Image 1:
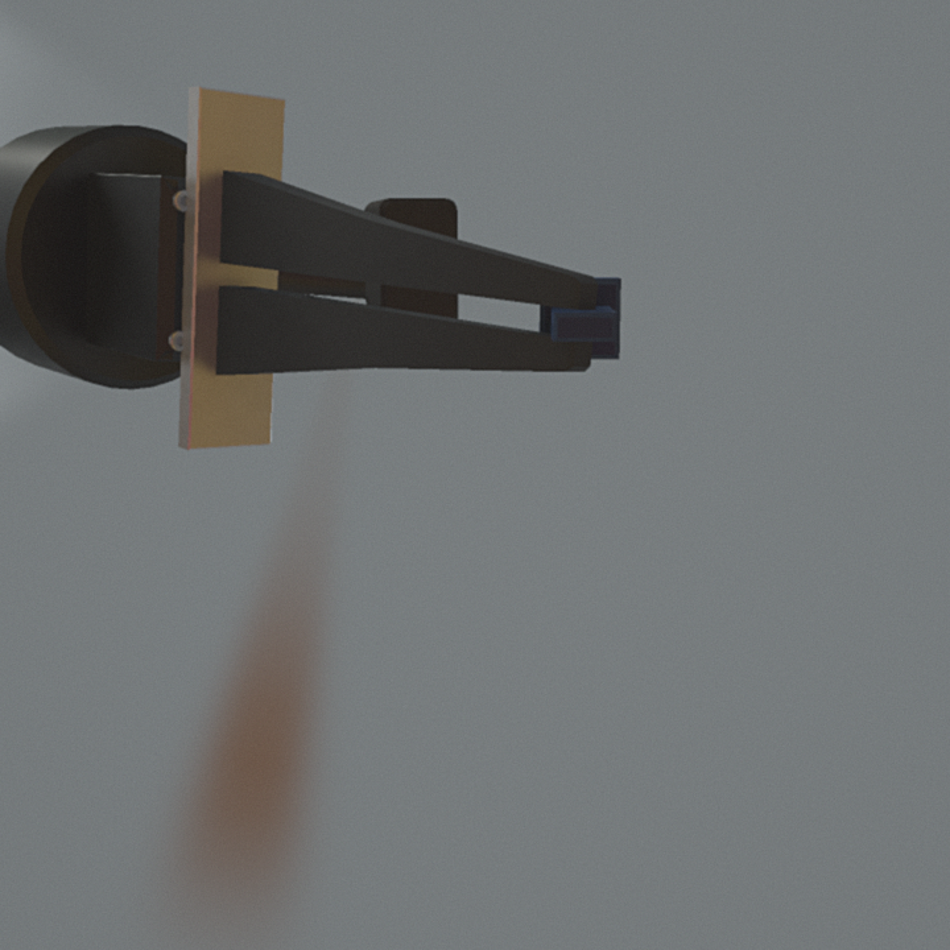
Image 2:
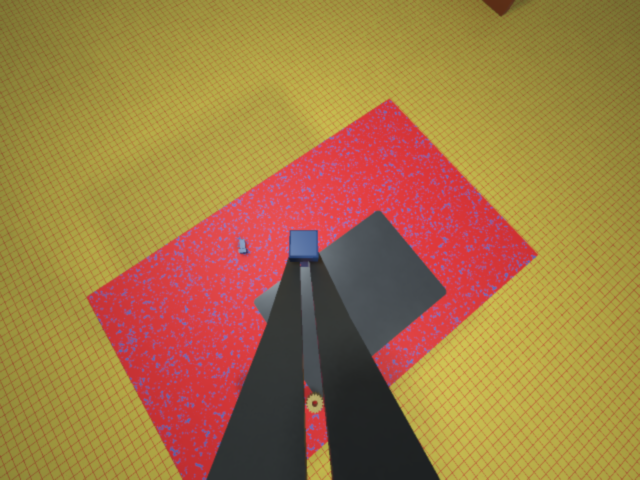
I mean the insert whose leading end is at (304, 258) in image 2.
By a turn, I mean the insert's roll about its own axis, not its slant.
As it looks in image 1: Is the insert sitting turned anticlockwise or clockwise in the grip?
anticlockwise

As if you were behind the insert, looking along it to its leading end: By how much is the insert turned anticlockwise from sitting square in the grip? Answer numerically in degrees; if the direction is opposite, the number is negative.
-4

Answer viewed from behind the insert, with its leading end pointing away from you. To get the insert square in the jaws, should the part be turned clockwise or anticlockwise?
anticlockwise

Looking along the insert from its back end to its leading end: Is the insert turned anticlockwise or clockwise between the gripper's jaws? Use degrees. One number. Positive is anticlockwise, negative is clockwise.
-4
